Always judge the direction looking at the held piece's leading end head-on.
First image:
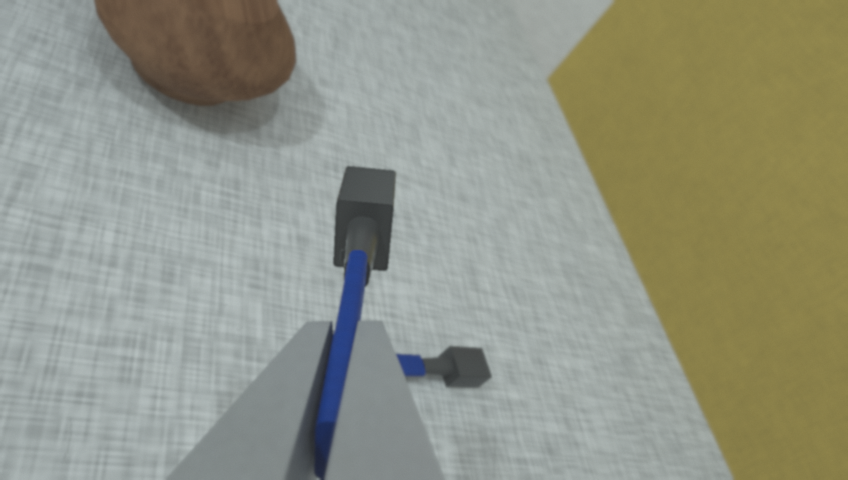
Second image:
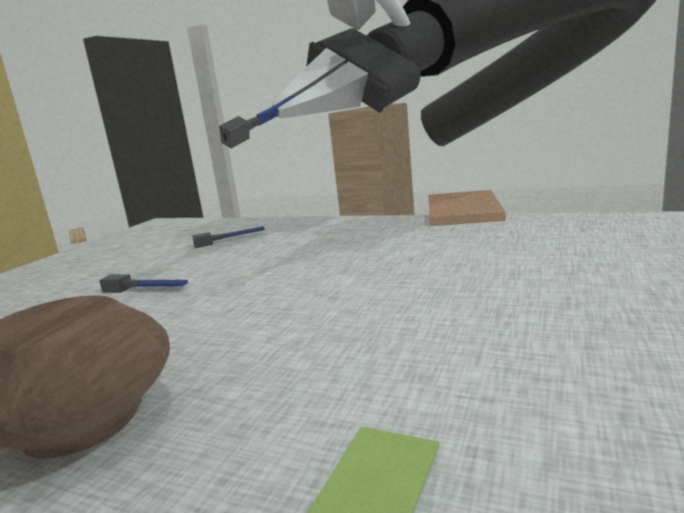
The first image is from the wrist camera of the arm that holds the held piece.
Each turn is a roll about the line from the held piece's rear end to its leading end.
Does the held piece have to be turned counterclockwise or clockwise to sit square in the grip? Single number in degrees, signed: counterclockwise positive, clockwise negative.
-7
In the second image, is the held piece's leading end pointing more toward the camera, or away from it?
toward
